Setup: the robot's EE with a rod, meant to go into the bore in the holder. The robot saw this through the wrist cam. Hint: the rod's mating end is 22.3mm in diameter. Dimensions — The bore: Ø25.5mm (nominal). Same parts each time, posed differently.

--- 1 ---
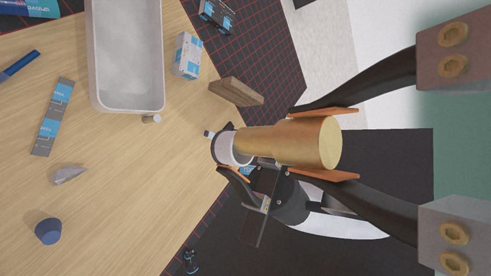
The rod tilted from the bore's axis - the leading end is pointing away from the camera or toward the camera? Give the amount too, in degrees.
Away, 3°

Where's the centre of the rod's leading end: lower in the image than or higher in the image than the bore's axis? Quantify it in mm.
Higher, 6 mm

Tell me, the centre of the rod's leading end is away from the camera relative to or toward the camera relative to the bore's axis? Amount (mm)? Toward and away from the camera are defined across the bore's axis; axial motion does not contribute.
Toward, 1 mm

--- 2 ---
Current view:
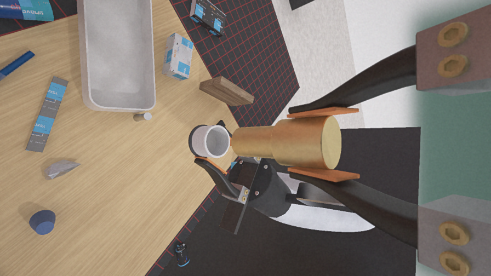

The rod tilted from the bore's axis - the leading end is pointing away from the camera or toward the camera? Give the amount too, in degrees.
0°

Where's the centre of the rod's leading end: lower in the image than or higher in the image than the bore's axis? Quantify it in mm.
0 mm

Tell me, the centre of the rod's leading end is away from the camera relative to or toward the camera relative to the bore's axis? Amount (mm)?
0 mm

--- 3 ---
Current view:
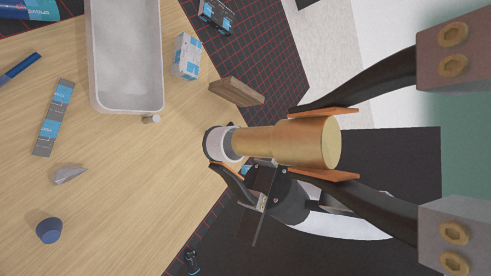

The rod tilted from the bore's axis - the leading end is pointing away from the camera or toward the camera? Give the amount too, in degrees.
Toward, 2°

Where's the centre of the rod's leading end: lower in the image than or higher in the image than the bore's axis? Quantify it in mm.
Higher, 2 mm

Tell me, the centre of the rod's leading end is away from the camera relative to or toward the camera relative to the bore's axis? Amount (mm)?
Away, 3 mm

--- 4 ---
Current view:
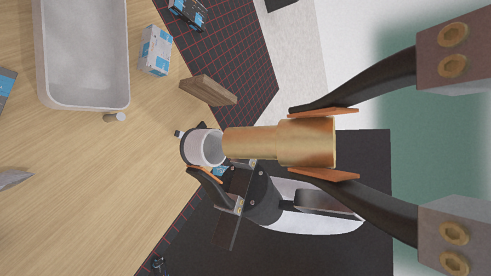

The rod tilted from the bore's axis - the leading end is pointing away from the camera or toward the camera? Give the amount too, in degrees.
Toward, 11°

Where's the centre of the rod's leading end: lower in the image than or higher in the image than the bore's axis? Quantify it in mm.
Higher, 4 mm

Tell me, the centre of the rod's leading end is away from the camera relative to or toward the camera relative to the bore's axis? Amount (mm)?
Away, 1 mm

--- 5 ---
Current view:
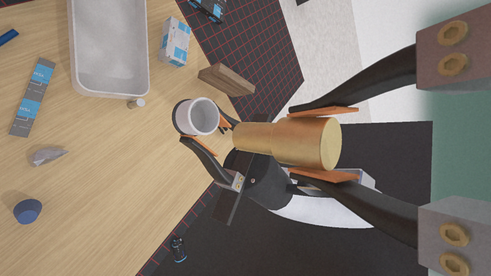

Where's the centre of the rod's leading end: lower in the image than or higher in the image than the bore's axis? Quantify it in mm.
Lower, 17 mm

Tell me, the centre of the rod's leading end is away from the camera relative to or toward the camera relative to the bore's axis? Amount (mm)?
Away, 21 mm

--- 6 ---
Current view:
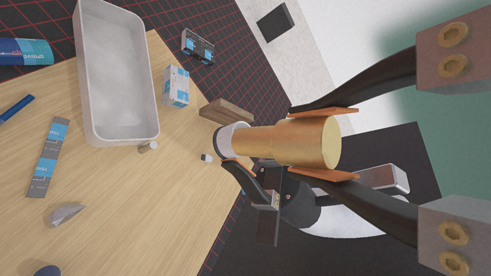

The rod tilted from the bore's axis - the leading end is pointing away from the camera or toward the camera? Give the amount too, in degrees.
Away, 4°

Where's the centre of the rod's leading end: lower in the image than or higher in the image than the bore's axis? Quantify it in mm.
Lower, 2 mm

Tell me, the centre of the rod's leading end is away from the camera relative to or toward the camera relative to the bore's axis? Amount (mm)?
Toward, 9 mm

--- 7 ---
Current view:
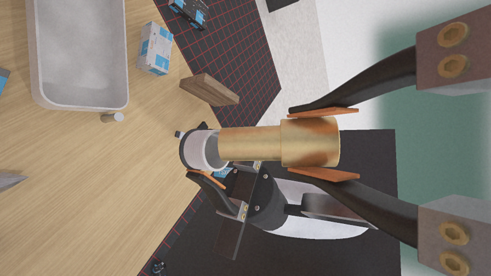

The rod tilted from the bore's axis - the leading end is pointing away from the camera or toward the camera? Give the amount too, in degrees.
Toward, 23°

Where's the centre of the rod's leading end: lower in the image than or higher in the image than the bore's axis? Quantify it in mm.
Higher, 4 mm

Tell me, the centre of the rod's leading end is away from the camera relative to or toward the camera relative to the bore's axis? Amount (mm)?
Toward, 1 mm

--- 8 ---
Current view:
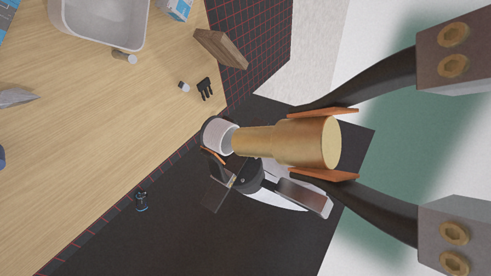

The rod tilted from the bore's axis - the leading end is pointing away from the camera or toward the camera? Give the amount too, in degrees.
Away, 17°

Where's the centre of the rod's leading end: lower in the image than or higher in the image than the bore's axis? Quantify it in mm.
Higher, 3 mm

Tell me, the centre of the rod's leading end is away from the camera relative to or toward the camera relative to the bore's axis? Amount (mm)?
Toward, 9 mm
